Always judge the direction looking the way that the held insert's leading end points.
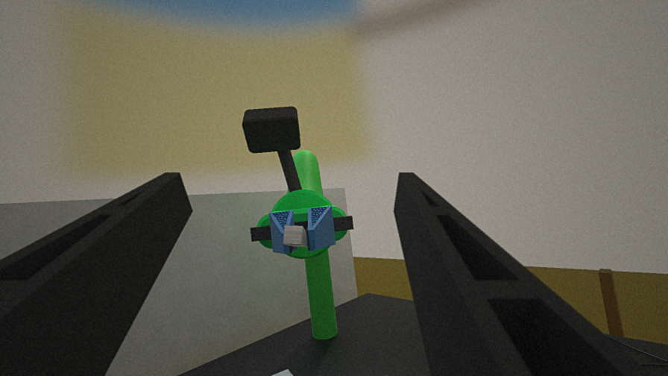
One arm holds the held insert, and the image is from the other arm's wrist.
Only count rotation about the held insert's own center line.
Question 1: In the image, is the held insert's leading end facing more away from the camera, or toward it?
Toward
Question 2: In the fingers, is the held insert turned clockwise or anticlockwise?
Anticlockwise
